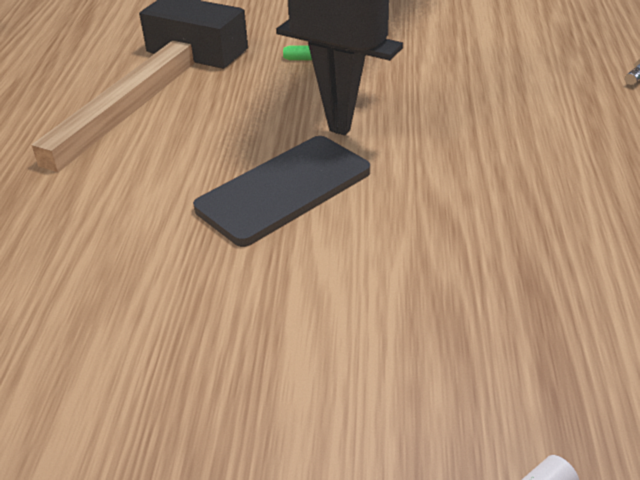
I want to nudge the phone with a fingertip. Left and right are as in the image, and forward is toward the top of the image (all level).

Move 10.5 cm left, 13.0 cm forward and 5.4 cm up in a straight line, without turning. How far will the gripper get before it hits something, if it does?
All the way
